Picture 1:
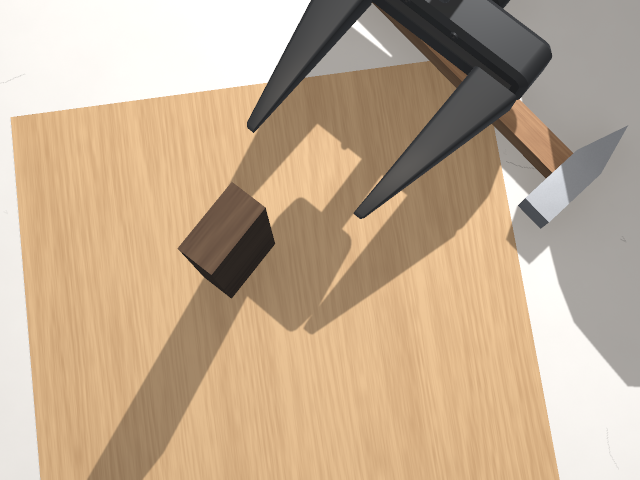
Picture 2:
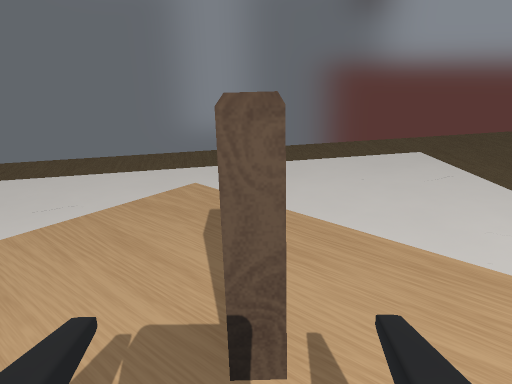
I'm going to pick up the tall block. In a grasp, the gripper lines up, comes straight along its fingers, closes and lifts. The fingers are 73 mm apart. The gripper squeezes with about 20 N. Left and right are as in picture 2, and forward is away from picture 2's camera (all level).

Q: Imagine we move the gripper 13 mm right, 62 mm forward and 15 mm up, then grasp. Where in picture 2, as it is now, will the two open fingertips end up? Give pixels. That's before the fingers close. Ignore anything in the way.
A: [180, 192] and [369, 189]

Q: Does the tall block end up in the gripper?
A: Yes

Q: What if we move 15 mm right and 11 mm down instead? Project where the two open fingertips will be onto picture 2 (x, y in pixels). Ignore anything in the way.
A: [156, 353] and [428, 352]

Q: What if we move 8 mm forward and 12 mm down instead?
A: [112, 339] and [365, 338]

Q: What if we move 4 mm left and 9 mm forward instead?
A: [93, 304] and [352, 301]

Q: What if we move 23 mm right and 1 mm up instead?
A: [182, 317] and [463, 315]

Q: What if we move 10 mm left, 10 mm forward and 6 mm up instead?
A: [69, 283] and [330, 281]

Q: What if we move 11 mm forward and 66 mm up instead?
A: [74, 59] and [379, 50]

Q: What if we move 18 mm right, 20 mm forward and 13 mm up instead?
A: [175, 243] and [422, 239]
